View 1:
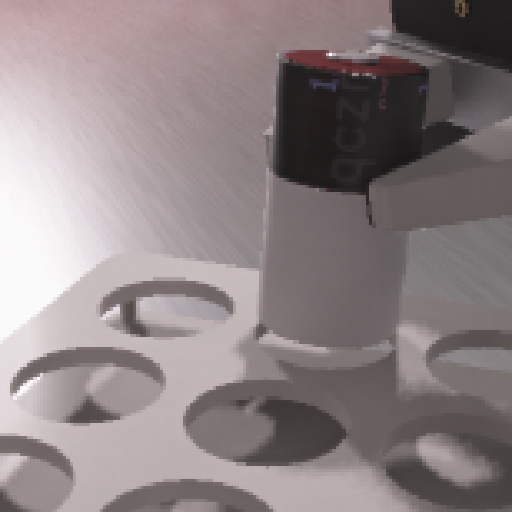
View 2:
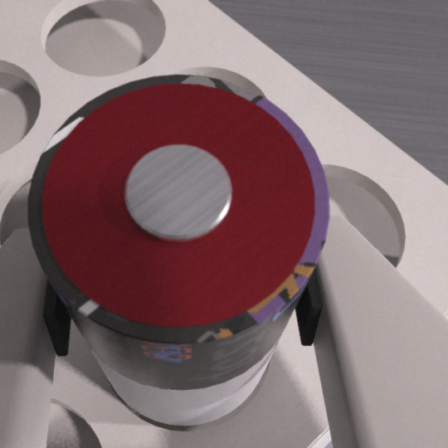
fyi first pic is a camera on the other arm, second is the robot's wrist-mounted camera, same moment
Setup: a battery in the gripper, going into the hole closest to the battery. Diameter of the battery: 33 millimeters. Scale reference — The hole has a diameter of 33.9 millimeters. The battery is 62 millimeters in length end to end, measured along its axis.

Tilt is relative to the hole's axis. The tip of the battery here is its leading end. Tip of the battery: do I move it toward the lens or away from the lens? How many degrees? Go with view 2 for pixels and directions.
Toward the lens, 5°
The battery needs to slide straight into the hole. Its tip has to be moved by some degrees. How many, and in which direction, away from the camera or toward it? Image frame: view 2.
5 degrees, toward the camera.
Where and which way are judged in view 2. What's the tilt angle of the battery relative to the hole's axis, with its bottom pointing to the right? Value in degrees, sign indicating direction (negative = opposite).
-1
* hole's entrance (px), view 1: [325, 334]
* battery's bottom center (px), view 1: [327, 319]
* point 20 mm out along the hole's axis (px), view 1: [329, 256]
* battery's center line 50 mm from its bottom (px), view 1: [349, 110]
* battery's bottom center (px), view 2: [184, 338]
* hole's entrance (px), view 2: [186, 344]
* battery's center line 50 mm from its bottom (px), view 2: [179, 235]
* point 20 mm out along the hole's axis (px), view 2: [183, 306]
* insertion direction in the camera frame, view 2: [0.03, 0.49, 0.87]
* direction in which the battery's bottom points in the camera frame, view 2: [0.01, 0.42, 0.91]
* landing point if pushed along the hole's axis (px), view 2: [184, 345]
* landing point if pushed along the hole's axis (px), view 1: [326, 334]
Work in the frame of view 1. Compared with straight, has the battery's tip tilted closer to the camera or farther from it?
Closer to the camera.
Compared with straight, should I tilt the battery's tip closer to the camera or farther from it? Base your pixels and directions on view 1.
Farther from the camera.
